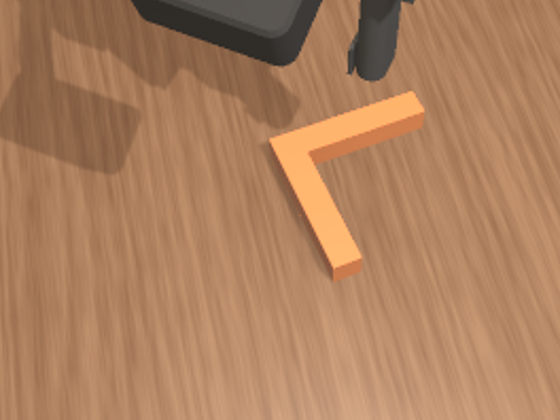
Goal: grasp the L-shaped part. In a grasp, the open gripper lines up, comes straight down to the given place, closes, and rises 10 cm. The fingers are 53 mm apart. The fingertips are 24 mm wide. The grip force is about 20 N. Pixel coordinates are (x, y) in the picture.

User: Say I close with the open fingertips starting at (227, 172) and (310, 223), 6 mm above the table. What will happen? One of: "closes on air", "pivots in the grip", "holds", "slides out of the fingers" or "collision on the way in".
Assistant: collision on the way in
